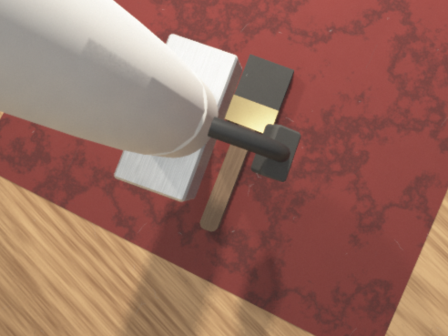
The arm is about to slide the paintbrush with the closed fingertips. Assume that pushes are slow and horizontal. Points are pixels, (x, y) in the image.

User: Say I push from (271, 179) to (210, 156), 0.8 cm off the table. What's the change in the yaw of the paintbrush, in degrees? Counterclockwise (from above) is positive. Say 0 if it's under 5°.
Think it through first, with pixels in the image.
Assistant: In the image, it goes mostly left.
The center of mass is at (247, 127).
The push's line passes below the center of mass.
Pushing left, below the center of mass, turns it clockwise.
Answer: -23
